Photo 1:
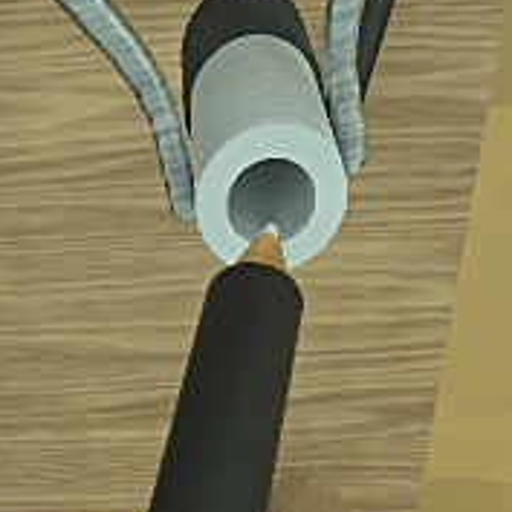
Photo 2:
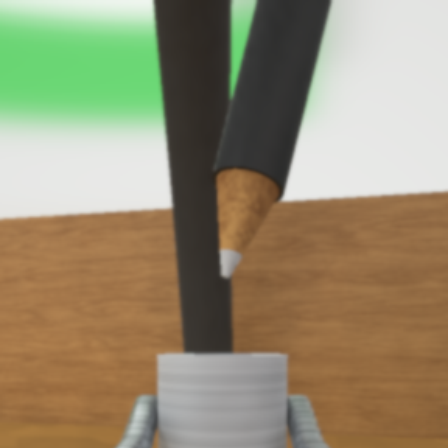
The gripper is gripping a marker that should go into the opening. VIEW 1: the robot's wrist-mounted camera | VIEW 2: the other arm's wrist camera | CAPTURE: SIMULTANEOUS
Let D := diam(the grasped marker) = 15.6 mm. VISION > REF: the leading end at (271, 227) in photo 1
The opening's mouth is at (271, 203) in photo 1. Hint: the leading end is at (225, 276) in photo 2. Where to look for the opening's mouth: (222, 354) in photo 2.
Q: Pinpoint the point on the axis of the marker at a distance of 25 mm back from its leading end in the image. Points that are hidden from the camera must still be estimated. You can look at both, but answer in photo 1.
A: (248, 327)
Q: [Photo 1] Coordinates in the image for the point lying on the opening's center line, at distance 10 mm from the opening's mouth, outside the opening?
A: (275, 229)
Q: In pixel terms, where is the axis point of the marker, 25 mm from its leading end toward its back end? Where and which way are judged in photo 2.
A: (254, 161)
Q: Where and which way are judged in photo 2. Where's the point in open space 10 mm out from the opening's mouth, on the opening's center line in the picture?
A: (222, 308)
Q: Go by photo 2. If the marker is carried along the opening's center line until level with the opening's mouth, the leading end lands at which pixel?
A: (225, 354)
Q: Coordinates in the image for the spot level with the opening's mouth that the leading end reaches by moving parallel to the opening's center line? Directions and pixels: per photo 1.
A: (263, 184)
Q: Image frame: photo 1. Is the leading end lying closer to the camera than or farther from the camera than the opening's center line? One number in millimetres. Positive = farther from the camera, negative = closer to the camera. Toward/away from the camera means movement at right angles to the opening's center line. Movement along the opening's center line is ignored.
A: -3.9
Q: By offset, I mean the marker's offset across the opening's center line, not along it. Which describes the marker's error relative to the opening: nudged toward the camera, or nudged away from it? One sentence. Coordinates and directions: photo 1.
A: It's nudged toward the camera.
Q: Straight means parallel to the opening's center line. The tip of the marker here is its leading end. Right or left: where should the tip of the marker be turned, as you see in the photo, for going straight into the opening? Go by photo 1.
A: left
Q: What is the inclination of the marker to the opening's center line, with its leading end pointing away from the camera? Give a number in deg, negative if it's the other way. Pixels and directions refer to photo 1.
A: -6
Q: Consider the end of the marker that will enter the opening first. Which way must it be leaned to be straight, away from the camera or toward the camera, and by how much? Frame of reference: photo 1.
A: Away from the camera, 6°
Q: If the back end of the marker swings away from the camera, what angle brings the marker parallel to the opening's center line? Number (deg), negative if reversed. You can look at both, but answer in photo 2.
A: -6
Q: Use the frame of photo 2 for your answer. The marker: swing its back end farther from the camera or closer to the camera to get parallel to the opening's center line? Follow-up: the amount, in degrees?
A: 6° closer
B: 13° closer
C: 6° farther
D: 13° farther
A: A
